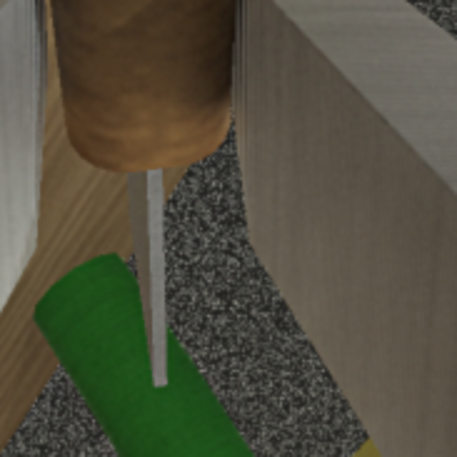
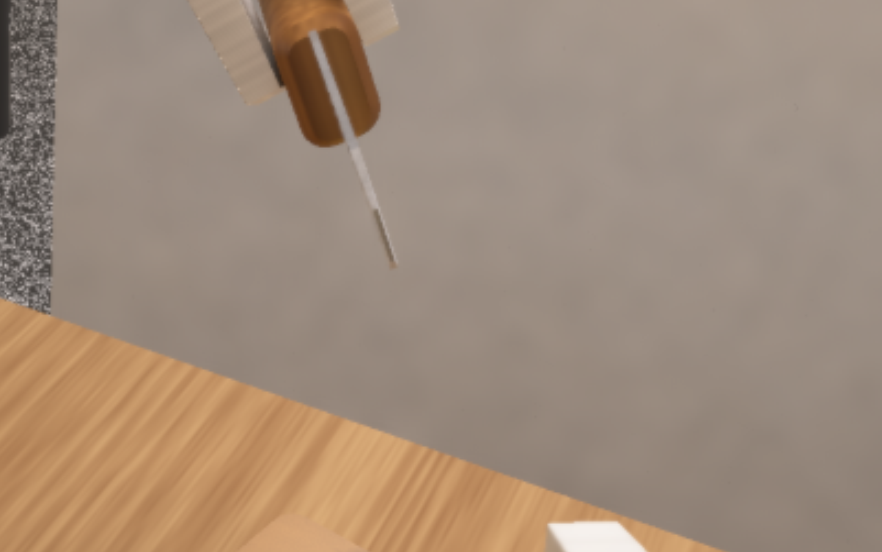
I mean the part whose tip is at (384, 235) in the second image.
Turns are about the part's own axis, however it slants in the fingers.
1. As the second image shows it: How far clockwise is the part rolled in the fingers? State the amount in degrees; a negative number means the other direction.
7

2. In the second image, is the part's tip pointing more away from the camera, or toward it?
toward

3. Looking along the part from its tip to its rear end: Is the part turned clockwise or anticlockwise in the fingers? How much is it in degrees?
clockwise, 7°

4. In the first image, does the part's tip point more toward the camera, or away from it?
away
